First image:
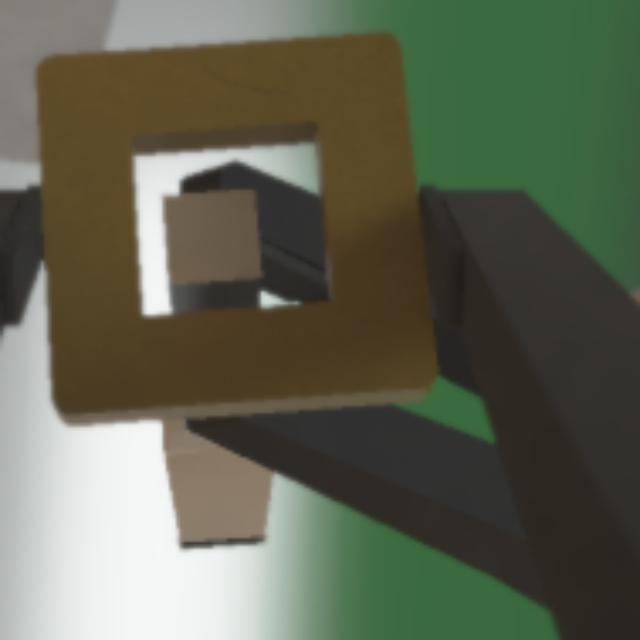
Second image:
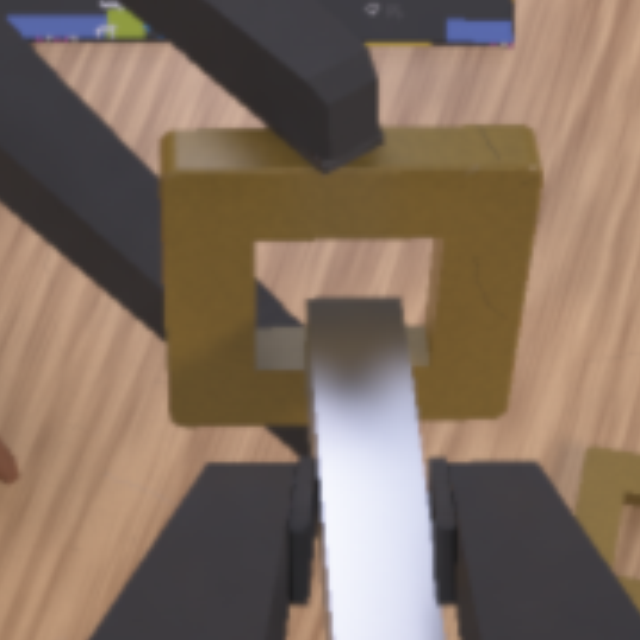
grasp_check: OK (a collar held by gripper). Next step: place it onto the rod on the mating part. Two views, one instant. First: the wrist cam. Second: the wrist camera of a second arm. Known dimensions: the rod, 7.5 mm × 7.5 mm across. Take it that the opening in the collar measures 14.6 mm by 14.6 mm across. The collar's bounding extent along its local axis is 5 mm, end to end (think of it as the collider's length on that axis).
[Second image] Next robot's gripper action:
It's lined up and straight, so guide it straight on.

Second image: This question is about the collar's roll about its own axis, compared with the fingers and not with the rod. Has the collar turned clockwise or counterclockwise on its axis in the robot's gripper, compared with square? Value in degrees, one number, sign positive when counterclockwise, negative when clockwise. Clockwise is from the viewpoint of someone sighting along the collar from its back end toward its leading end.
4

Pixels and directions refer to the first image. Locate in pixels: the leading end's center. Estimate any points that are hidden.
x=231, y=235

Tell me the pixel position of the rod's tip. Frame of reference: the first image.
x=211, y=236

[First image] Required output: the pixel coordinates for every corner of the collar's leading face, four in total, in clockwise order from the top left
x=41, y=79, x=394, y=54, x=433, y=401, x=57, y=429

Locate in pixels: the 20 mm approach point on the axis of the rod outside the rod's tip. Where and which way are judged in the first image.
x=208, y=150

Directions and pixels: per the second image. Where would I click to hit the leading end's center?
x=346, y=306

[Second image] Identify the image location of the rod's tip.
x=352, y=330

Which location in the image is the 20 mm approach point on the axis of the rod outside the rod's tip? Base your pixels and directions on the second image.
x=335, y=166

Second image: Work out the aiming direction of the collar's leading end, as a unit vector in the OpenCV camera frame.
[0.08, 0.75, -0.66]

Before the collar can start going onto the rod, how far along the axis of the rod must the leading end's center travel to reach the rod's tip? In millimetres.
1 mm

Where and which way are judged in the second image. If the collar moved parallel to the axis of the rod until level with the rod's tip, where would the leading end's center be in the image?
x=347, y=316

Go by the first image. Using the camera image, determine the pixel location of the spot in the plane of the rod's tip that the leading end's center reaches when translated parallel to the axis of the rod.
x=231, y=240

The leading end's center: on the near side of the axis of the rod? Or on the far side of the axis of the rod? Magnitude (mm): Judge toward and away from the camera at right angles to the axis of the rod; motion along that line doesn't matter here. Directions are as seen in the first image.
0 mm
